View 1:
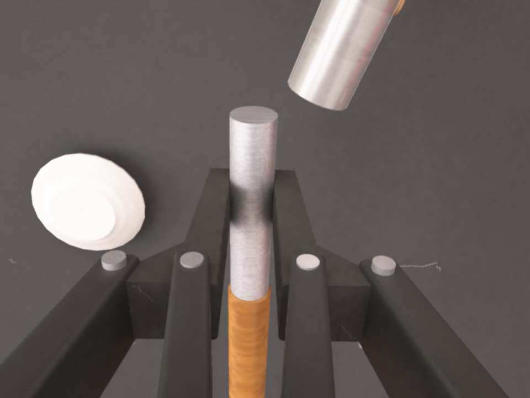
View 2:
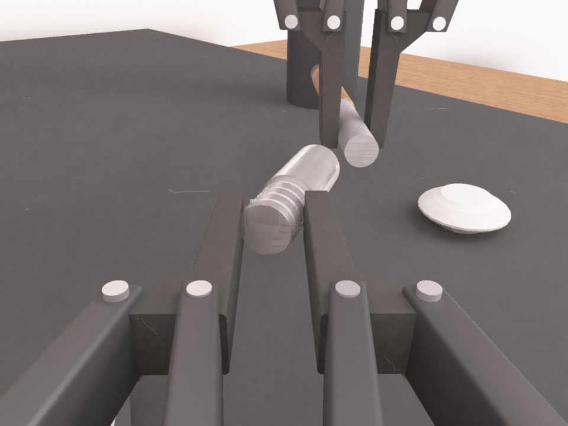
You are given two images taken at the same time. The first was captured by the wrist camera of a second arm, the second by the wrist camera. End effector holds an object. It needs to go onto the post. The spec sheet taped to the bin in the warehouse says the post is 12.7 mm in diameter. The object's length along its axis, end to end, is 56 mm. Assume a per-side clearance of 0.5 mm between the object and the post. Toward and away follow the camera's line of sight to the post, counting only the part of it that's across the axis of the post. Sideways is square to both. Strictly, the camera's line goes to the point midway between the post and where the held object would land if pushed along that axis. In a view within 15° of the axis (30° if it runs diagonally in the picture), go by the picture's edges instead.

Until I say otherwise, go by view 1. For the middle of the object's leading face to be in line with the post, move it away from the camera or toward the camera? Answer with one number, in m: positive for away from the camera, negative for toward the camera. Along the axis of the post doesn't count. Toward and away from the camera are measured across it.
-0.006
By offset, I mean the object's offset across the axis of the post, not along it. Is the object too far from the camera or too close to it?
Too far from the camera, by 6 mm.
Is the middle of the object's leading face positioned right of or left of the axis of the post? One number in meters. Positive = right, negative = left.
0.016
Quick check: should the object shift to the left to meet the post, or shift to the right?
It should shift to the left.
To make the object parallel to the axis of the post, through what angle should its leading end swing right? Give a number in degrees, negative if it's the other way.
19
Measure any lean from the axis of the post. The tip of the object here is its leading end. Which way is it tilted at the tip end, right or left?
left
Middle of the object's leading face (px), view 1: (317,94)
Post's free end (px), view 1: (253,114)
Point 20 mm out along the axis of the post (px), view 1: (255,35)
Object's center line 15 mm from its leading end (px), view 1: (342,40)
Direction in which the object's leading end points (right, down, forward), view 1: [-0.36, 0.78, 0.52]
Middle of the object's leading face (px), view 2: (316,167)
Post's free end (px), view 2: (361,151)
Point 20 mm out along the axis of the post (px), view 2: (371,170)
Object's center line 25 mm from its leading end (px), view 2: (297,190)
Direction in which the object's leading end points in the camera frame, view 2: [0.30, -0.38, 0.88]
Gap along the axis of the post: 0.004 m
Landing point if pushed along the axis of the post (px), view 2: (315,163)
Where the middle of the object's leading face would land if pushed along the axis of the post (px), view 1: (315,109)
